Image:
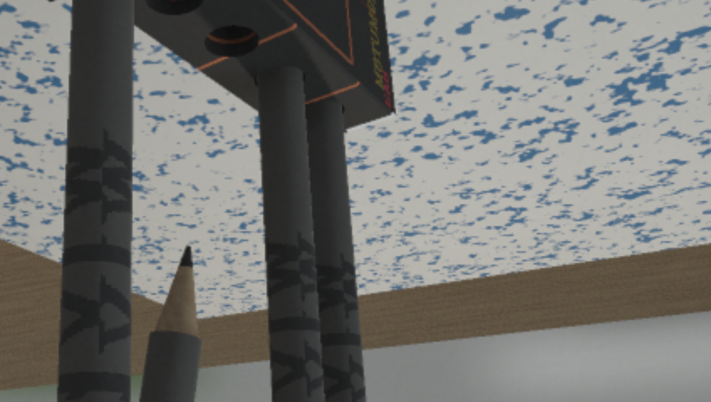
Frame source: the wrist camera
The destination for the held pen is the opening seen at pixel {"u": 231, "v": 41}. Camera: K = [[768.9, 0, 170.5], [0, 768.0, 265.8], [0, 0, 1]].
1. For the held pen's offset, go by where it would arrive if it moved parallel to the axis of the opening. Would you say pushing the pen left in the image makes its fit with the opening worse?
Yes
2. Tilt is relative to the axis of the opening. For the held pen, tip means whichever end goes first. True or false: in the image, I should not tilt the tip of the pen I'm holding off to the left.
False
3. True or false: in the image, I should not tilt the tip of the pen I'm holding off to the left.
False
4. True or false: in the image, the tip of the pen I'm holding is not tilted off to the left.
True
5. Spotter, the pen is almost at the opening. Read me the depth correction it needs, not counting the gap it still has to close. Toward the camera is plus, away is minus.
+6.3 mm
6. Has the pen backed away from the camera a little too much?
Yes
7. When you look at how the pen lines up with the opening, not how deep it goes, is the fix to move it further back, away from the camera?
No
